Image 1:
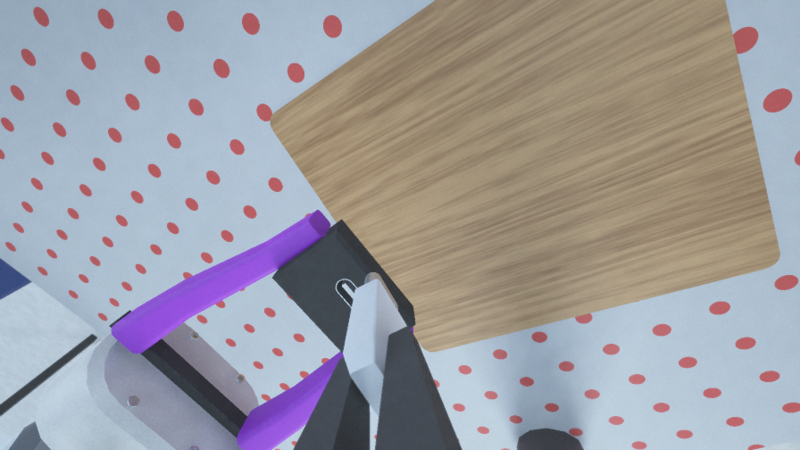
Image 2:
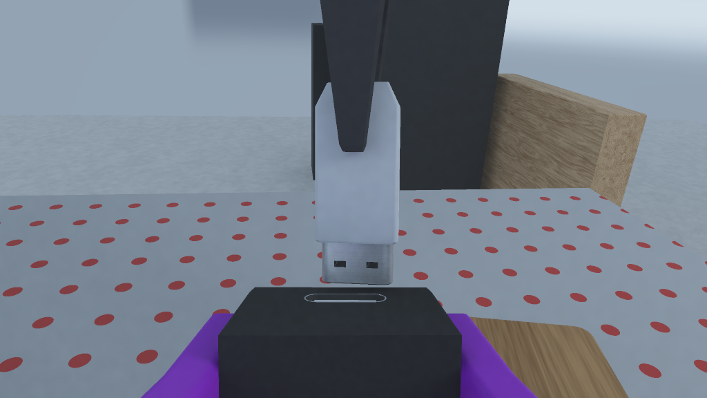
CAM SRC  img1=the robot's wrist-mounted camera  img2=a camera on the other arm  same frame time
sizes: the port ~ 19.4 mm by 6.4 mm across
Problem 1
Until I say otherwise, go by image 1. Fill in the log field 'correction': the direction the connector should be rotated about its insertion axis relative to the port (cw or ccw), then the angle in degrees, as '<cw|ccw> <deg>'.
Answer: ccw 9

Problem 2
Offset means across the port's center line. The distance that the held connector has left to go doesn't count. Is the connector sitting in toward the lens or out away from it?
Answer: in

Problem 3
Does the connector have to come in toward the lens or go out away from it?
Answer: out

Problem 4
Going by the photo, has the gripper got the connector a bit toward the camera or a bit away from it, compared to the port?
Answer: A bit toward the camera, 4.5 mm.

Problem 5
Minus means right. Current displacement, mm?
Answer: -9.4 mm

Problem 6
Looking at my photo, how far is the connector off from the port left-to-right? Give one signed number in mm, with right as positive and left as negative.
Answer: +9.4 mm
